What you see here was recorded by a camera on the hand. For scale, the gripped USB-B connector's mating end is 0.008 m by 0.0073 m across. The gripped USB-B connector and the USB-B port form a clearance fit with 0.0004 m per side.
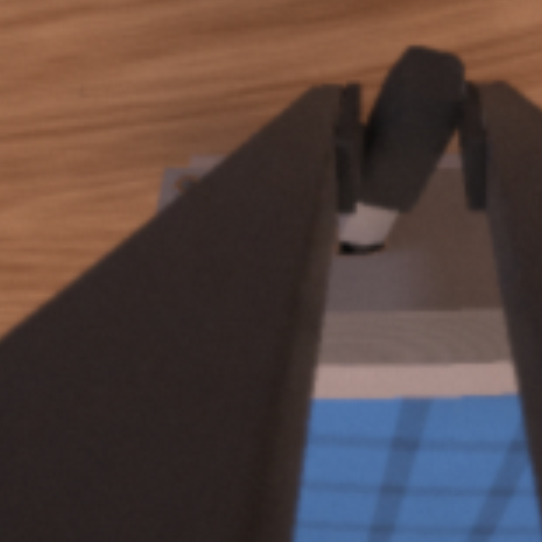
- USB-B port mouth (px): [361, 235]
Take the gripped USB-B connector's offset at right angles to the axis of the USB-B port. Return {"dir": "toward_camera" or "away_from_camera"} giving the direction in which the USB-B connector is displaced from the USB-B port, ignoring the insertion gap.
{"dir": "toward_camera"}
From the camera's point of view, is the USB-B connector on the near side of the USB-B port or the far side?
The near side.
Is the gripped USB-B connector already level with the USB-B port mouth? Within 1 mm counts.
No
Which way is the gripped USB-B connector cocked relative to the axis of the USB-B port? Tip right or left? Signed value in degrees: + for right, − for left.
-19
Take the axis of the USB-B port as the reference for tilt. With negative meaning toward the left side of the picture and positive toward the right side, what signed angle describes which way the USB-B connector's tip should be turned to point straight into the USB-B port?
+19°
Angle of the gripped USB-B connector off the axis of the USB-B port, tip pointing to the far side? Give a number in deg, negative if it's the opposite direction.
3
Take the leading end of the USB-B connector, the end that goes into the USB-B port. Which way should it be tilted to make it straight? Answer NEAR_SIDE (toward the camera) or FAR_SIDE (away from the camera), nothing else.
NEAR_SIDE
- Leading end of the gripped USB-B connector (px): [360, 225]
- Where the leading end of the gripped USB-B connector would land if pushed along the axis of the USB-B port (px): [362, 253]
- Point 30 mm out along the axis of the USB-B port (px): [351, 113]
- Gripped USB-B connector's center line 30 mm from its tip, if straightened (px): [350, 95]
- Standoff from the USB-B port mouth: 8 mm
